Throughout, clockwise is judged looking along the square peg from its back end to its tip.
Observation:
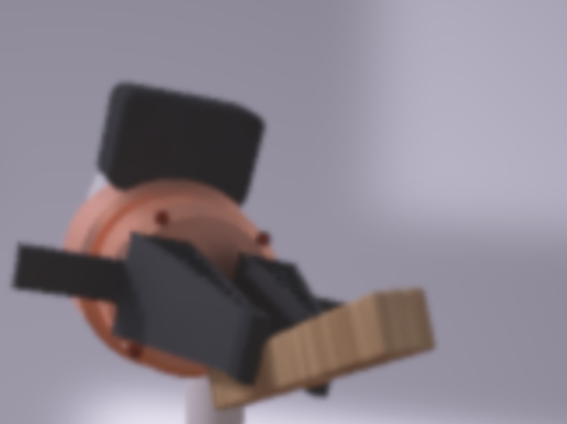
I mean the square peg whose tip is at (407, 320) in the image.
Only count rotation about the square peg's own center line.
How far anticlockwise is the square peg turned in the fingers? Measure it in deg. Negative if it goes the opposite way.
-16
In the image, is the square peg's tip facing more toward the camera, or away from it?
Toward
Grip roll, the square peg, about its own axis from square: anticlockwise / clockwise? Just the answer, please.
Clockwise
